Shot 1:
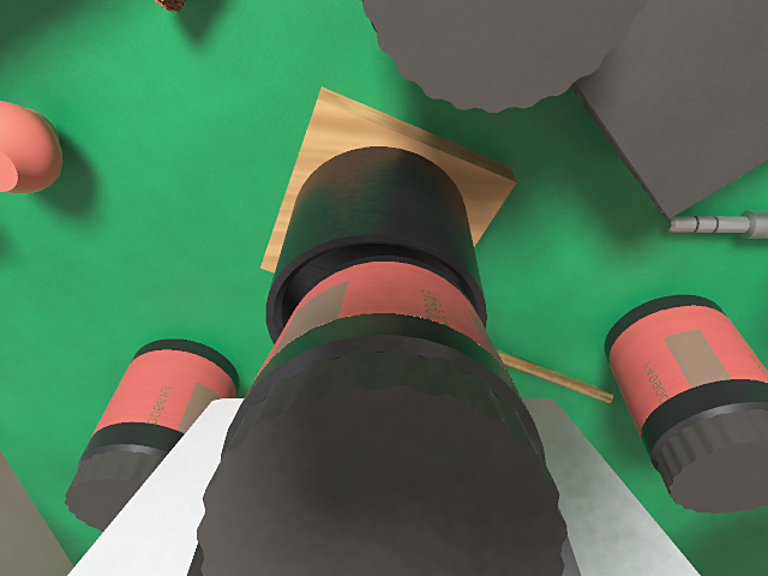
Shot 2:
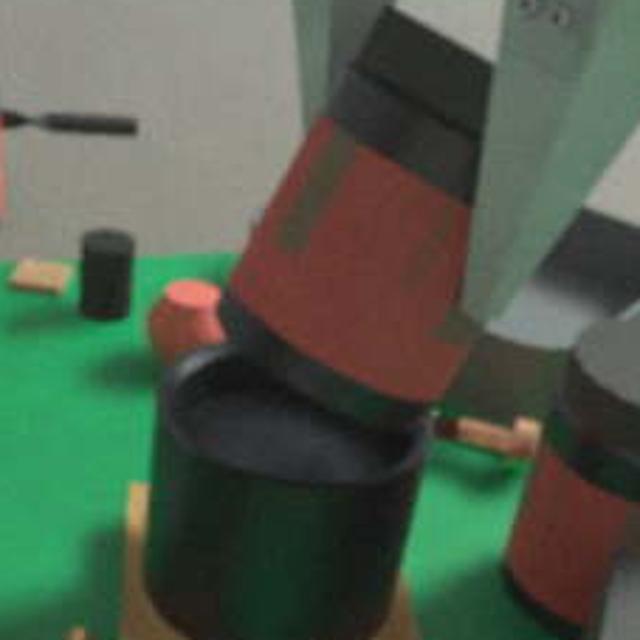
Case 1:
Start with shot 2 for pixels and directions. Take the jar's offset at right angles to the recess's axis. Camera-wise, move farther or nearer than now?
Farther
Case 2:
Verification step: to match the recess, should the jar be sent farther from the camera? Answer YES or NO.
YES
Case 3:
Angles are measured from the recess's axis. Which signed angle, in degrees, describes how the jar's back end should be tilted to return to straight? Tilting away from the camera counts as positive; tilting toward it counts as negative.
-14°
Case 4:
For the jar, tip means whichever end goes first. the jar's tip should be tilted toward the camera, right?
no
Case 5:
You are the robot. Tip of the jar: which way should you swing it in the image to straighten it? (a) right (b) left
a
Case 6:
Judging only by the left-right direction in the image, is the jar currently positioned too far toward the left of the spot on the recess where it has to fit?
No
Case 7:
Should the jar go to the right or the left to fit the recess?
It should go to the left.
